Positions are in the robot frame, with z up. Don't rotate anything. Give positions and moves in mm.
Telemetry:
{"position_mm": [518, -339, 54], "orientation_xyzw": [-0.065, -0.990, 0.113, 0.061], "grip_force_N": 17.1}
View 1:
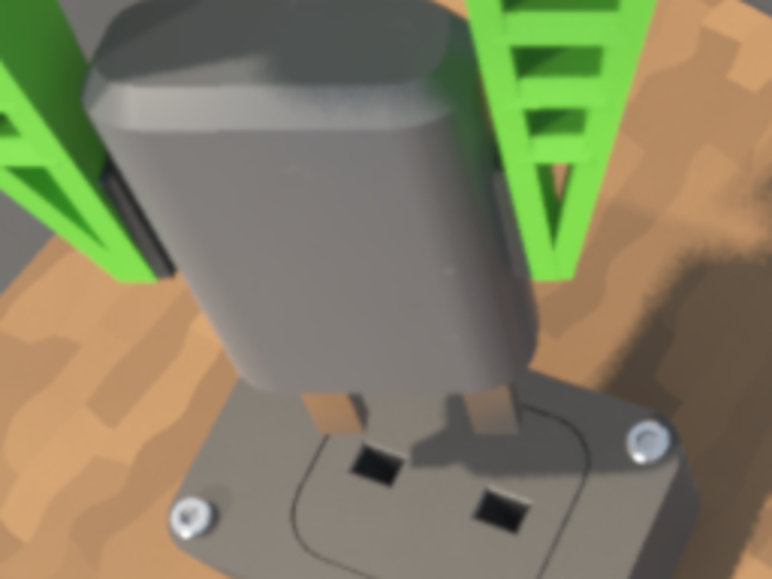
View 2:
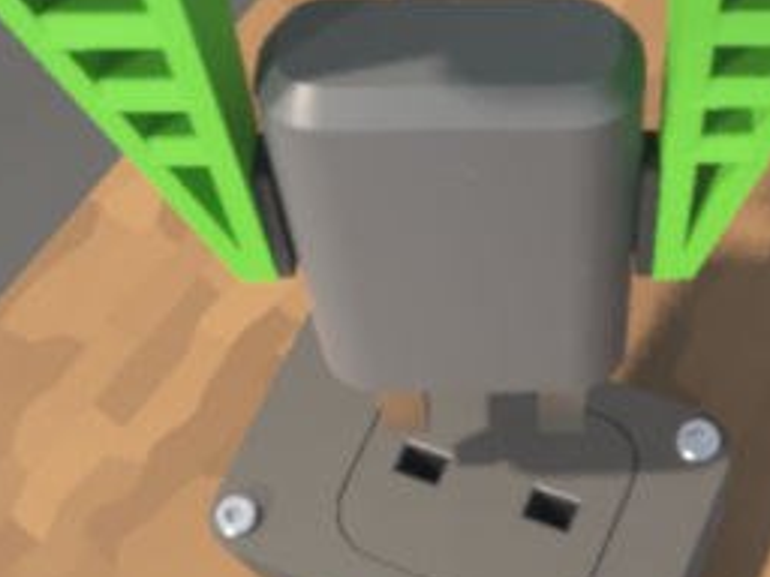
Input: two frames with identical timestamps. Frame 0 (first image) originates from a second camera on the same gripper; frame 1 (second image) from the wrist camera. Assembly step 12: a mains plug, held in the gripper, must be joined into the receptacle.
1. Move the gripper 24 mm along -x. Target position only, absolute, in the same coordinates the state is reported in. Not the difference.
[494, -339, 54]
